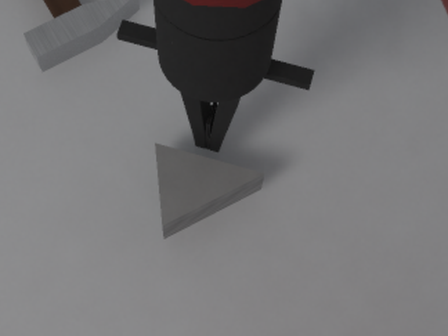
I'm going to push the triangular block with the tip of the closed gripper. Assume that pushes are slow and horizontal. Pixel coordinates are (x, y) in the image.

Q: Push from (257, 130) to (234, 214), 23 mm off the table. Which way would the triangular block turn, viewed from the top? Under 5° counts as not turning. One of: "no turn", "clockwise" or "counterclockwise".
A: clockwise

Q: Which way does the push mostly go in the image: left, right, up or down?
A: down
